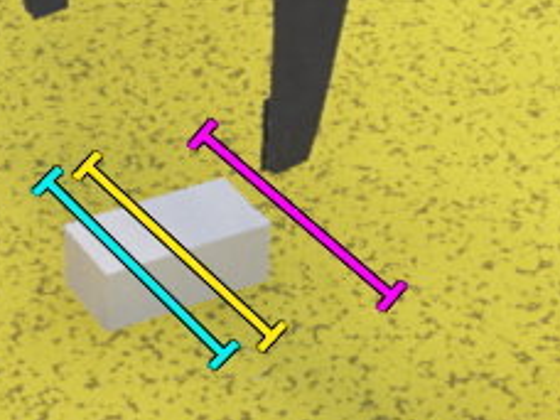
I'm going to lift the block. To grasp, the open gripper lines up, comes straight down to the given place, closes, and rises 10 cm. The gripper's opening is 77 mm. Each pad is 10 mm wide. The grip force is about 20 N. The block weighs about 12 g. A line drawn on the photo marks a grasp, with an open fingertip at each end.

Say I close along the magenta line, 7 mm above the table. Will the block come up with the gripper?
No
